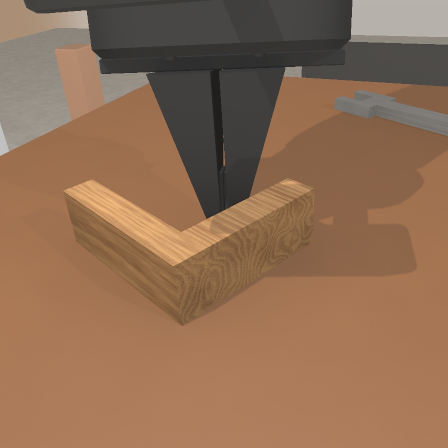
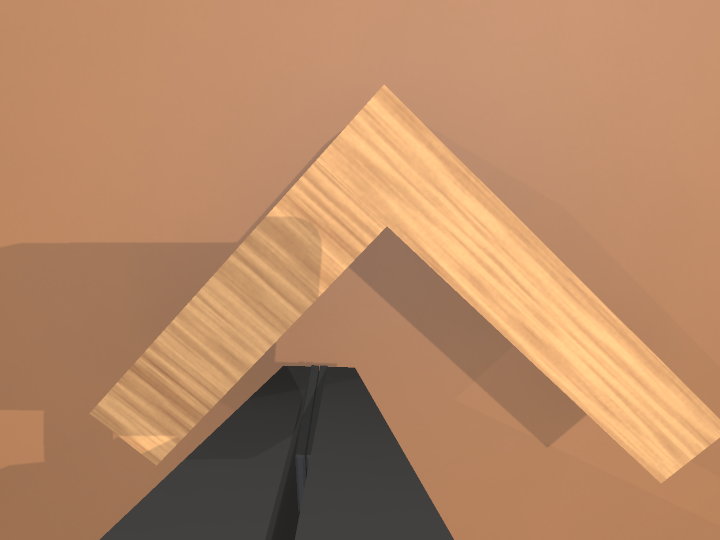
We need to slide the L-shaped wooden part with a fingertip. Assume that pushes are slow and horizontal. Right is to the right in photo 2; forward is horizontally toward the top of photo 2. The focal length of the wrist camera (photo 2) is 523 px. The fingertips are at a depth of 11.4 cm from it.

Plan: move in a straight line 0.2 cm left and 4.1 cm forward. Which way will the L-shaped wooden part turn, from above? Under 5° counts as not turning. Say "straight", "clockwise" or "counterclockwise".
clockwise
